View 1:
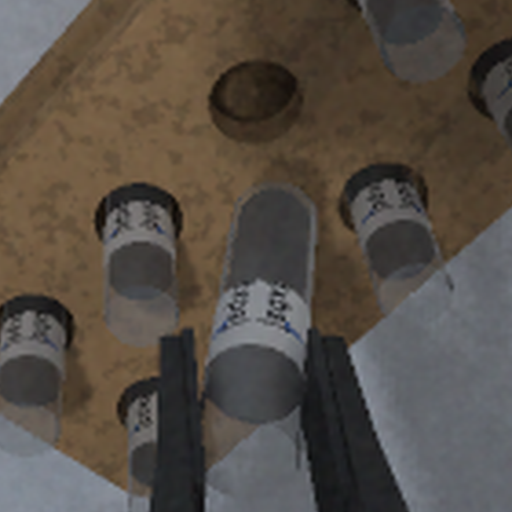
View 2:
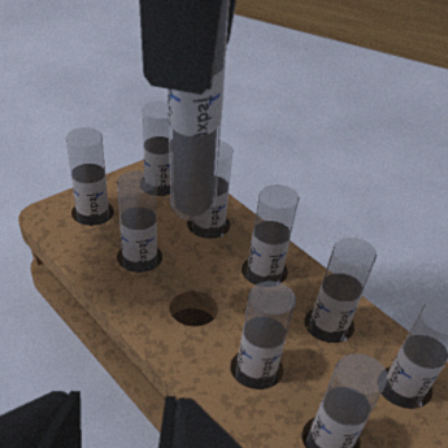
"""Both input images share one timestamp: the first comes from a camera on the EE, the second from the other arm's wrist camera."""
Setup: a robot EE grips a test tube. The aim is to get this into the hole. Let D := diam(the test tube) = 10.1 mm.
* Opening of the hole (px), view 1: [255, 102]
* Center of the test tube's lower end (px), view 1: [275, 212]
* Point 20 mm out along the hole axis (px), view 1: [270, 172]
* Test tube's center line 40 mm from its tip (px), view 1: [248, 428]
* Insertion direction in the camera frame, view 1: [0.00, -0.53, 0.85]
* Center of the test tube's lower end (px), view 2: [193, 205]
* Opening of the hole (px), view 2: [193, 308]
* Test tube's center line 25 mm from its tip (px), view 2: [195, 104]
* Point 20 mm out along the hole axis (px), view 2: [197, 249]
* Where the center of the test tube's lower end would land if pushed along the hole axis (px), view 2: [187, 309]
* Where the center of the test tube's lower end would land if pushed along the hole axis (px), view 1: [250, 93]
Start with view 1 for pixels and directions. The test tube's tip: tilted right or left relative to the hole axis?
Right
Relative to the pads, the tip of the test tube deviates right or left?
Right
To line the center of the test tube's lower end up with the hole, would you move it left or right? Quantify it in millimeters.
Right, 0.4 mm
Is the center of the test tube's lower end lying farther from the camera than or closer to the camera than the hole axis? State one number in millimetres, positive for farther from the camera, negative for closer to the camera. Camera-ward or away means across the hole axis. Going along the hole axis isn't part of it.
-1.6
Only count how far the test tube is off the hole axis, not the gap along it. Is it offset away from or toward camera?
Toward
